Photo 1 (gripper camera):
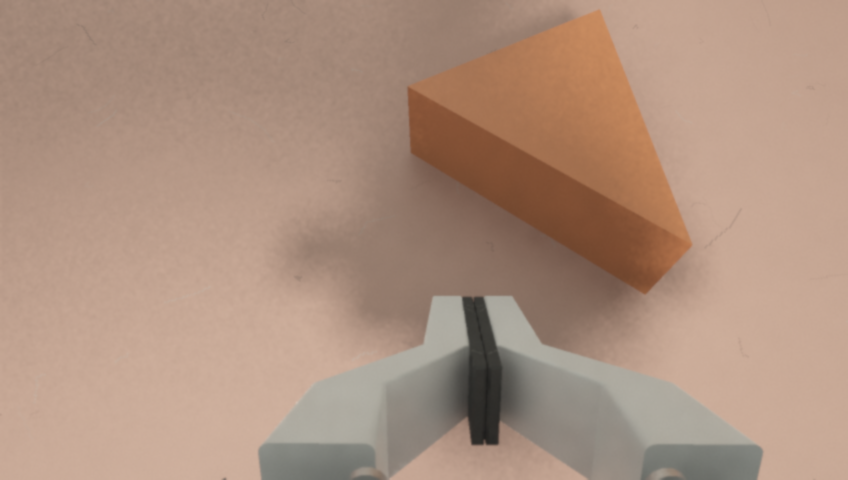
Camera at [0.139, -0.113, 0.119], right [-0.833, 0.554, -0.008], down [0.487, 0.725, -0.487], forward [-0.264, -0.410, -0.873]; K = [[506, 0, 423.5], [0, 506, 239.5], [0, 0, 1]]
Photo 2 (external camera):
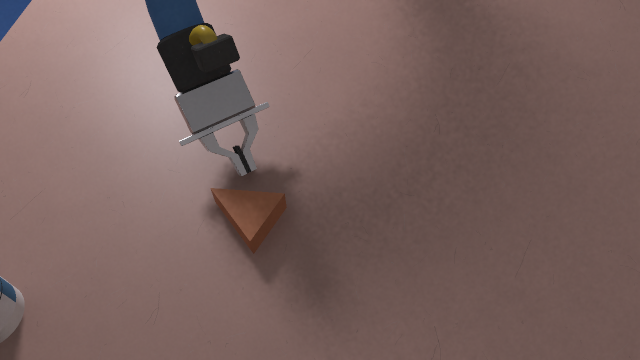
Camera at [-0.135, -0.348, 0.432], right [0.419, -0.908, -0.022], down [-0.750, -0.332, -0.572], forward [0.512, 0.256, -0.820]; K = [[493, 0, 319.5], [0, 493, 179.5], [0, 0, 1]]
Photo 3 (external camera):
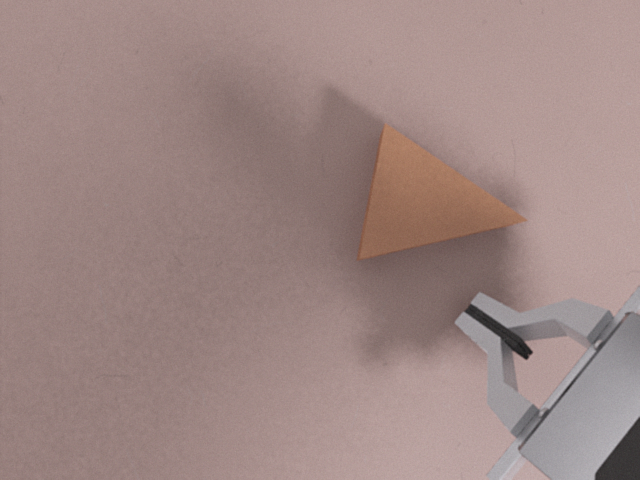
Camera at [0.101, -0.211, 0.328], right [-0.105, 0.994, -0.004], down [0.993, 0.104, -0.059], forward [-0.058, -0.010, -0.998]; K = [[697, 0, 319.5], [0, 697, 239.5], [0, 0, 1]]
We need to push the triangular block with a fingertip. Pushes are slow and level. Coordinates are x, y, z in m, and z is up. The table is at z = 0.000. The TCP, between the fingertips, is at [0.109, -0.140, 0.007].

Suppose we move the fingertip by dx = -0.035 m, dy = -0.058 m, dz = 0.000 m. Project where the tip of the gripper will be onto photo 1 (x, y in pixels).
[450, 108]

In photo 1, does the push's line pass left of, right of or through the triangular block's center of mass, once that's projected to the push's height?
Left of it

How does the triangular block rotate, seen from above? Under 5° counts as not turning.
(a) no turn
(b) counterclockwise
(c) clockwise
c

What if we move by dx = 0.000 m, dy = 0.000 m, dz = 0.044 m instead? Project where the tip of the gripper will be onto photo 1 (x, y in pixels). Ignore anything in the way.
[493, 233]
